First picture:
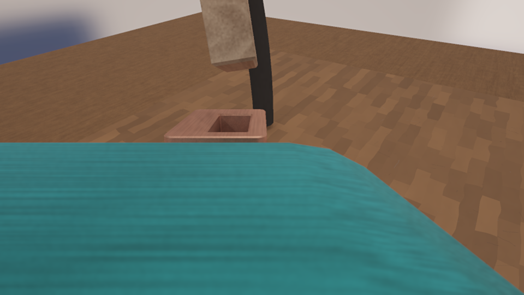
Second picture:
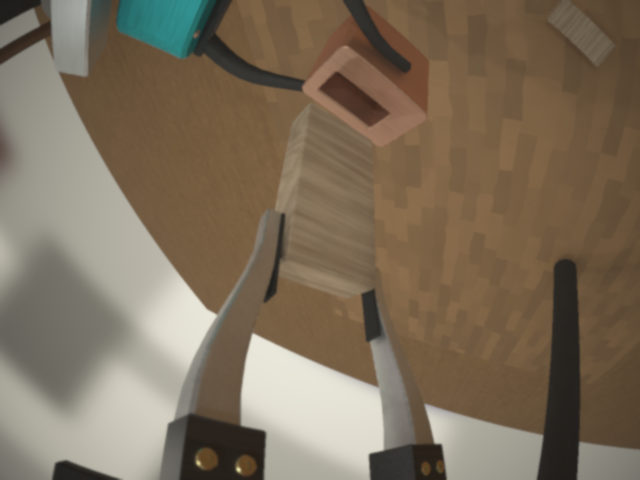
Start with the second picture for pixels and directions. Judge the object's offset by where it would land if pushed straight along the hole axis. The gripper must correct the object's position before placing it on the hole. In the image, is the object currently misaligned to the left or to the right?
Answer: To the left

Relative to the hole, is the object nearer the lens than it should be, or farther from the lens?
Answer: Farther

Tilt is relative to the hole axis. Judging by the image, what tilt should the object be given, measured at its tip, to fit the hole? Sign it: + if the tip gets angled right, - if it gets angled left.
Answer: 9°

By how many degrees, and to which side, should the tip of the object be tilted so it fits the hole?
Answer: 9° to the right

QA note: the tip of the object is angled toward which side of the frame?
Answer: Left

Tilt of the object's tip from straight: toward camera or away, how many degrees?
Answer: Away, 5°

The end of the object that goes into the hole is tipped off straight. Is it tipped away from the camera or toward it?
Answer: away
